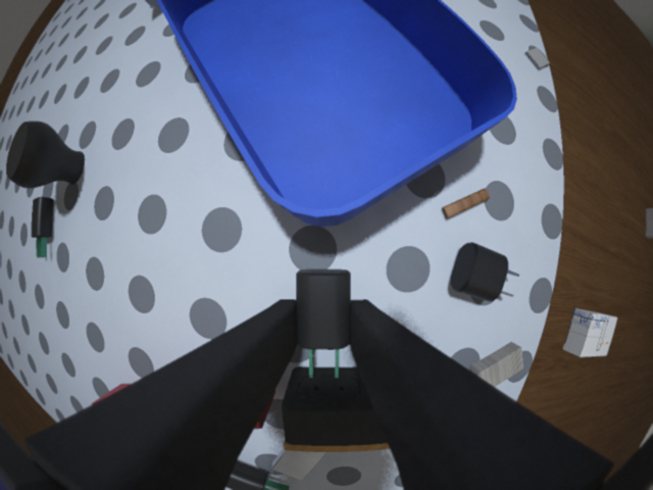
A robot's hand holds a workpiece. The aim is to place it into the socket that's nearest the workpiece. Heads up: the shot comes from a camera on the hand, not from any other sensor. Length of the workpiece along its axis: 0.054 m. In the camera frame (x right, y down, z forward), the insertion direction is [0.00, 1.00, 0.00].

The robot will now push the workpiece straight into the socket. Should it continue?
Not yet. Move the workpiece 2 mm right and 3 mm toward the camera. Then guide it straight in.
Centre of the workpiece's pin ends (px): (324, 375)
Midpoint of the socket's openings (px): (329, 386)
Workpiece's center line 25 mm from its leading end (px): (323, 329)
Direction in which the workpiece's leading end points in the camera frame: [0.00, 1.00, 0.00]
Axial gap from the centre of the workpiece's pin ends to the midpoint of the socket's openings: 5 mm
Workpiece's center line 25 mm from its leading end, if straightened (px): (323, 329)
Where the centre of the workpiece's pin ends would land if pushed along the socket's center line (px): (324, 383)
